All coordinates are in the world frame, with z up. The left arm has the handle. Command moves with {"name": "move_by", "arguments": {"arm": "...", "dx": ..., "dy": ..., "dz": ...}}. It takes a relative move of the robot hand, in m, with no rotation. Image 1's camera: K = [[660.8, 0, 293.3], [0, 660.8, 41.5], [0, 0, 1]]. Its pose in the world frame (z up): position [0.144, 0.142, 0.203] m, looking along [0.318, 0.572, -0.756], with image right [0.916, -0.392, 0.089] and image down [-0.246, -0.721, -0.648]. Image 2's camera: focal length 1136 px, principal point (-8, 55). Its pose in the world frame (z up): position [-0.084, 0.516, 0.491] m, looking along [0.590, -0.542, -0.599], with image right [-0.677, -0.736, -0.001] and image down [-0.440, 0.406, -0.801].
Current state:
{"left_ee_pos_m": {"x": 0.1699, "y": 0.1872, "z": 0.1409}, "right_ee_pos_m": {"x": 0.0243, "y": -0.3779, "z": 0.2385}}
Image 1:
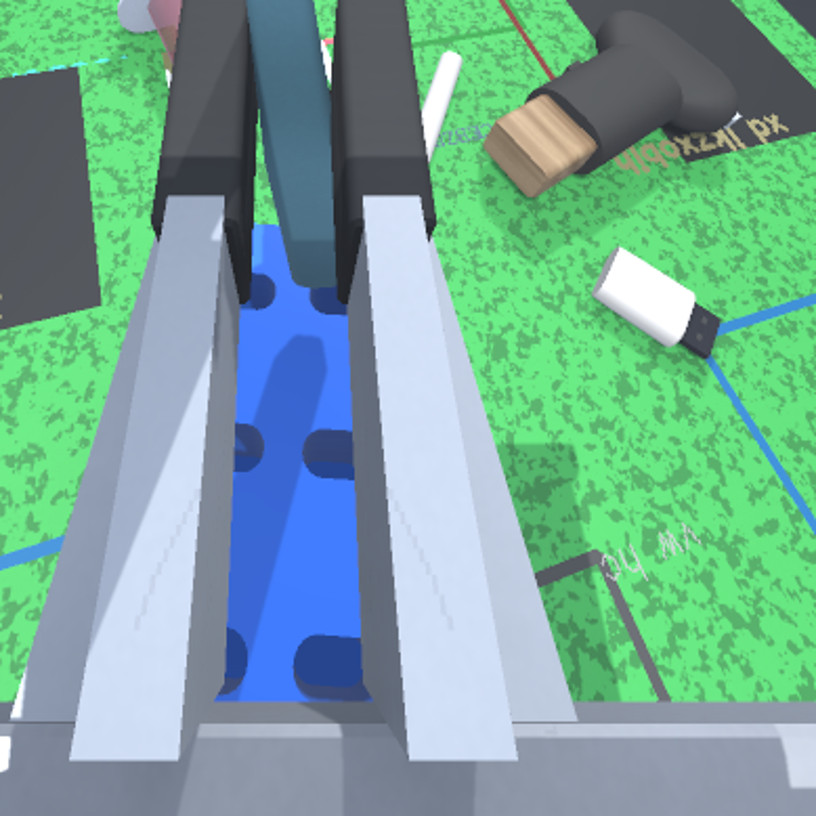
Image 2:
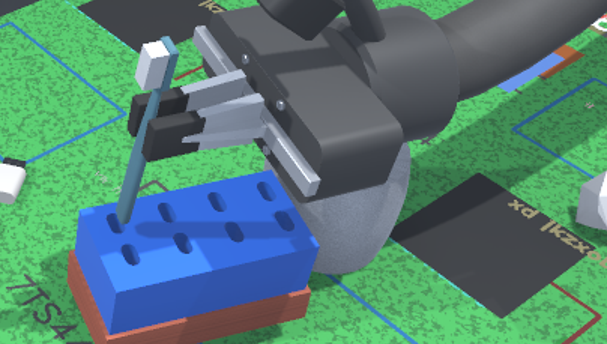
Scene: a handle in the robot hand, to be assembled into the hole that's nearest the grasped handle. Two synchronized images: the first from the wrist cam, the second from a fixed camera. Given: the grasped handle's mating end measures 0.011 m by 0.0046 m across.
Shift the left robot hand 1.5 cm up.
{"name": "move_by", "arguments": {"arm": "left", "dx": 0.0000, "dy": 0.0000, "dz": 0.0150}}
